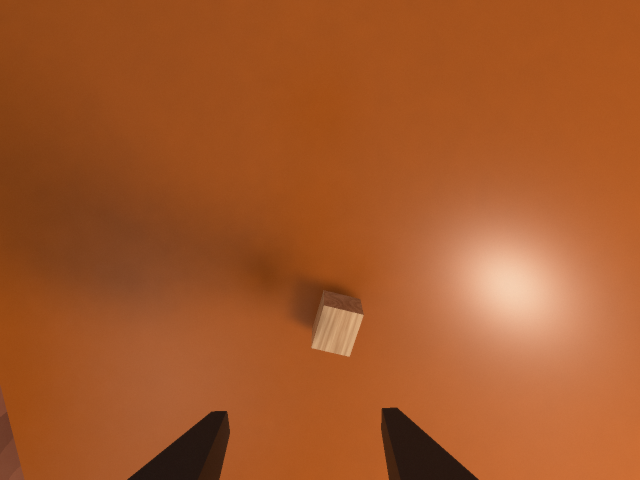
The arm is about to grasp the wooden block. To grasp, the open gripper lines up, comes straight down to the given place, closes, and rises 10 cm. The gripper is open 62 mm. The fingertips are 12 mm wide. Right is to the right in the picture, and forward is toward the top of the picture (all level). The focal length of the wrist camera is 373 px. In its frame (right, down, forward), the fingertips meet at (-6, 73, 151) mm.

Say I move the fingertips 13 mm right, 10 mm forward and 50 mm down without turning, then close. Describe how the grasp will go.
It's held firmly, and lifts cleanly.

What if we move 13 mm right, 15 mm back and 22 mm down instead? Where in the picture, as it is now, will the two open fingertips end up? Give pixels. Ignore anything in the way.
(268, 411) and (399, 408)

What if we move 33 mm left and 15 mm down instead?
(162, 395) and (301, 392)
